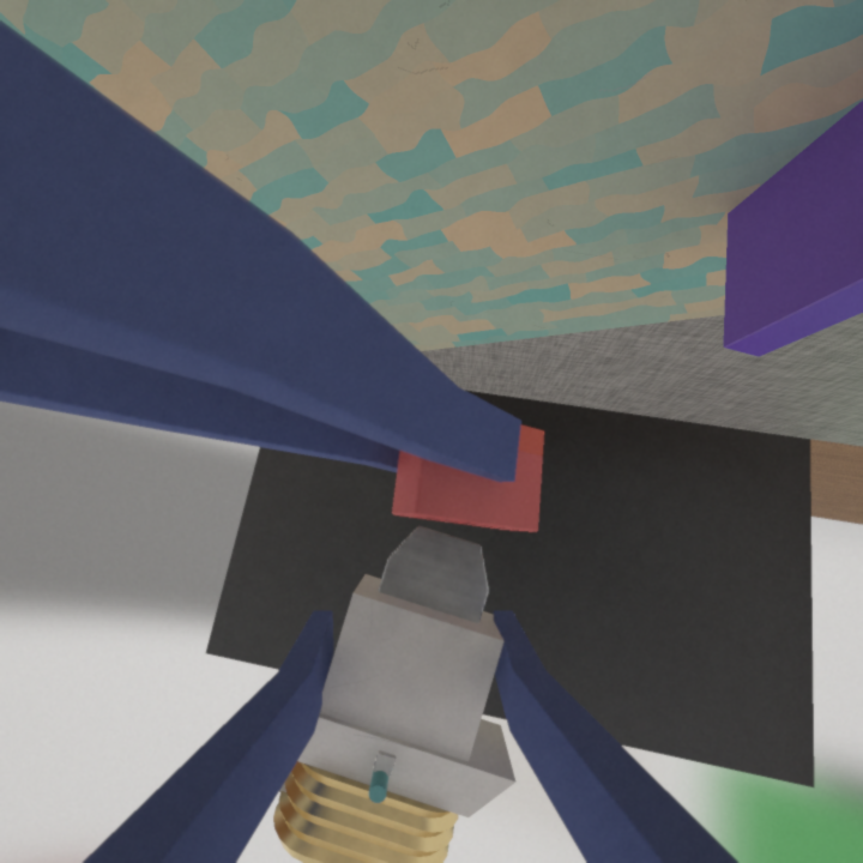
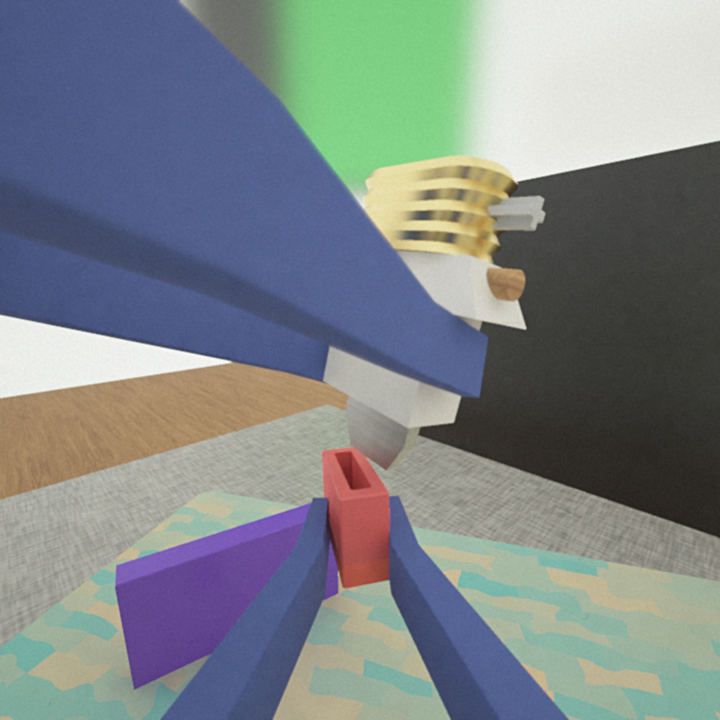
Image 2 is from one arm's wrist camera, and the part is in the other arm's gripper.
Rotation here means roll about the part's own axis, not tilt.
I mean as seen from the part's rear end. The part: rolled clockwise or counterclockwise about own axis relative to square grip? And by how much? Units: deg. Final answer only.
2° counterclockwise

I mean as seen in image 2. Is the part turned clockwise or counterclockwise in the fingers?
counterclockwise

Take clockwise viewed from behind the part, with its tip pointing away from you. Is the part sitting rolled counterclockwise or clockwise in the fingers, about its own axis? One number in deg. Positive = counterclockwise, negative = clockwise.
2
